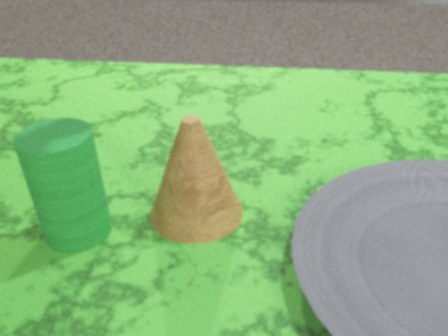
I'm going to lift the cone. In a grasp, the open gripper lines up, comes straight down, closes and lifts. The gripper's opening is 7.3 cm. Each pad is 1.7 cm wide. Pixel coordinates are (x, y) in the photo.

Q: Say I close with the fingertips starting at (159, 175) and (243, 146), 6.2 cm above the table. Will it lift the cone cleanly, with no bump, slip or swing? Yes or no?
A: No
